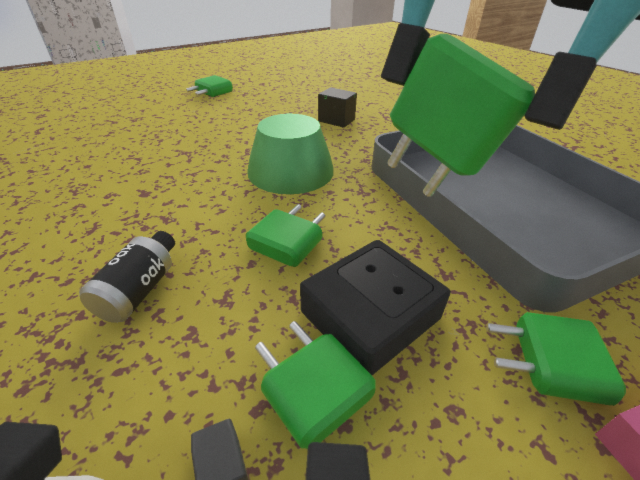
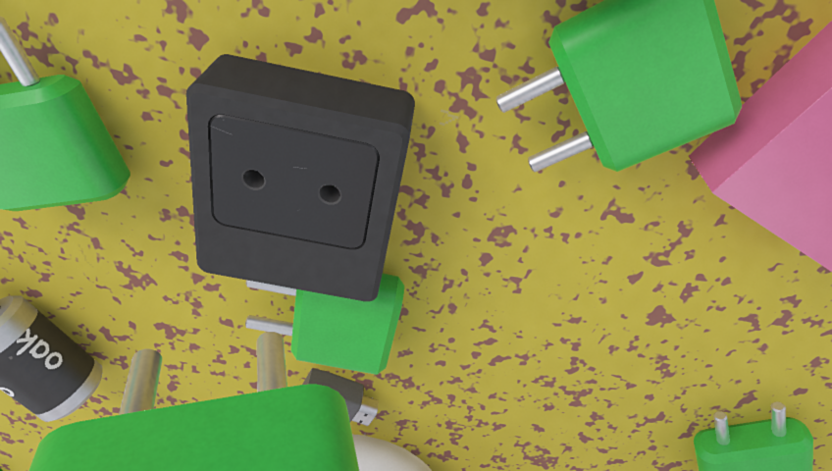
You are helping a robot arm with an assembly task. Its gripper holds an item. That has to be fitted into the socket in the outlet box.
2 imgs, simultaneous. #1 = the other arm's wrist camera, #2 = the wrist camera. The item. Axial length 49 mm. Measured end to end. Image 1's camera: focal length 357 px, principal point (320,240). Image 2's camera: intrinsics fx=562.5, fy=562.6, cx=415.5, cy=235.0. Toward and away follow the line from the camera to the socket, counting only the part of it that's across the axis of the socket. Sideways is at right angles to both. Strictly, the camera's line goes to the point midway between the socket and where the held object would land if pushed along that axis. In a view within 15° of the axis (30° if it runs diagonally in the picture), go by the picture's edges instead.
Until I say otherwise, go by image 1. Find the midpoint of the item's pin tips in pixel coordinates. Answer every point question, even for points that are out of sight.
(409,179)
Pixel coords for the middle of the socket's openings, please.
(384,278)
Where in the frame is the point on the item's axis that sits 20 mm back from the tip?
(435,138)
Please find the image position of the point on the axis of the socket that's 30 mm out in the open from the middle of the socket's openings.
(393,232)
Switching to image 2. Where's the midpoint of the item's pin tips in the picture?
(210,348)
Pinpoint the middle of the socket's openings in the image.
(291,187)
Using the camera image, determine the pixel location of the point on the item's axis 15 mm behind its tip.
(205,418)
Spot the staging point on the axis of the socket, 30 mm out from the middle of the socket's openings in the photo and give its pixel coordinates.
(256,265)
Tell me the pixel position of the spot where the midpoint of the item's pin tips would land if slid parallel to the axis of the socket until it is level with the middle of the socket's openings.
(292,173)
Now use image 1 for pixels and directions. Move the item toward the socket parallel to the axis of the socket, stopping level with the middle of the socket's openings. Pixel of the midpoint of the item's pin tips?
(389,275)
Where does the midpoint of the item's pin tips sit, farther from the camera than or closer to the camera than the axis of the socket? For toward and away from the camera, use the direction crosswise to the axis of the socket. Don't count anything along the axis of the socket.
farther
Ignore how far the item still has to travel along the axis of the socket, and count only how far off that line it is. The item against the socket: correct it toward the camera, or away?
toward the camera
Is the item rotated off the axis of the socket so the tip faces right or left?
left
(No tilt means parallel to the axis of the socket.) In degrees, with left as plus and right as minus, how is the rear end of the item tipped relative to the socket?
-19°
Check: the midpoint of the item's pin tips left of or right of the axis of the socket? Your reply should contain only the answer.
right
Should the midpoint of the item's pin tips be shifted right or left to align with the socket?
left
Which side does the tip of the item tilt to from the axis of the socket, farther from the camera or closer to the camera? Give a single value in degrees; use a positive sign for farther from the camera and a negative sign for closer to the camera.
2
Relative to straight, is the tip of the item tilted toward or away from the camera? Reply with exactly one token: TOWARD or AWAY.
AWAY
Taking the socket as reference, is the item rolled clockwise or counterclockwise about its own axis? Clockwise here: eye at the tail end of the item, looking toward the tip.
counterclockwise
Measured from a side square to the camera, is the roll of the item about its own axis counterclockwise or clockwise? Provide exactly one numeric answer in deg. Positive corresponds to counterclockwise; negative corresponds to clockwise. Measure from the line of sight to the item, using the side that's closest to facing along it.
-15
